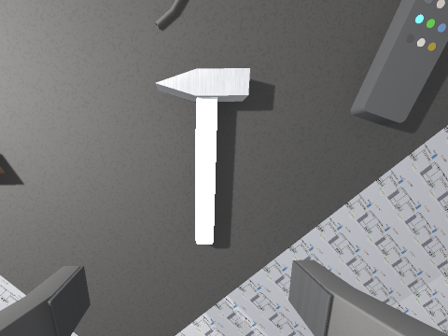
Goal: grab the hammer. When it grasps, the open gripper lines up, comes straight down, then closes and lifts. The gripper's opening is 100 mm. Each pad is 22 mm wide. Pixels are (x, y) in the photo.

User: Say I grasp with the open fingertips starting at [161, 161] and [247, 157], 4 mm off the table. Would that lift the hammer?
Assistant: Yes
